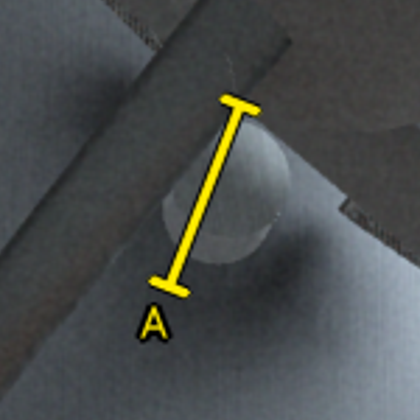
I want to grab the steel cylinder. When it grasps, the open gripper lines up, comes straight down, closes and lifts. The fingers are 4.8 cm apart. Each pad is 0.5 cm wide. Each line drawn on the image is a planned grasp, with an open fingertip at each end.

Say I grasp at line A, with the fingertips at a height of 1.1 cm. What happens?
It's held firmly, and lifts cleanly.
